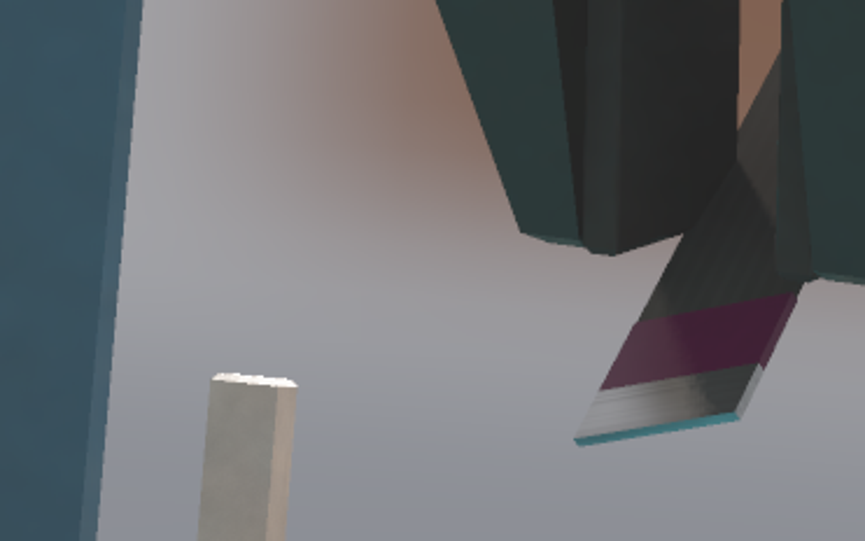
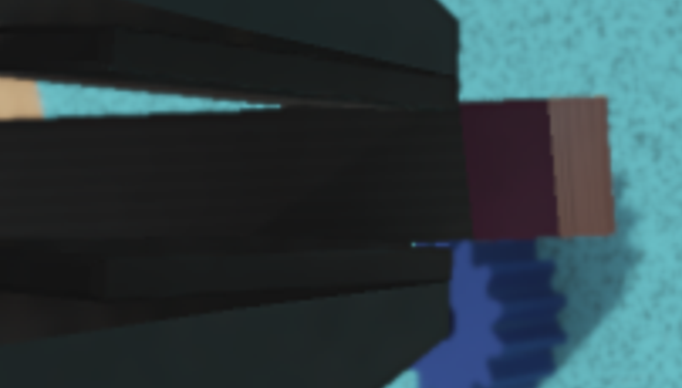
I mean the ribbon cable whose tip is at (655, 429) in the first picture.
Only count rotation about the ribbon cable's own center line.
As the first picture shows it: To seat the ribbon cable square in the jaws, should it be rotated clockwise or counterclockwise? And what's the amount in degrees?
Clockwise, 18°
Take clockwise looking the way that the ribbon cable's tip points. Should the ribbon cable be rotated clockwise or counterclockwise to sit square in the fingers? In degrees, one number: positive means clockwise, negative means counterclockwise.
-18
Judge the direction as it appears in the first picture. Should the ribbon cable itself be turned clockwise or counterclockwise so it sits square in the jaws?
Clockwise
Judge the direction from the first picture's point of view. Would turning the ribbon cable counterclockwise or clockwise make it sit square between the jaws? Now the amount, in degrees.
Clockwise, 18°
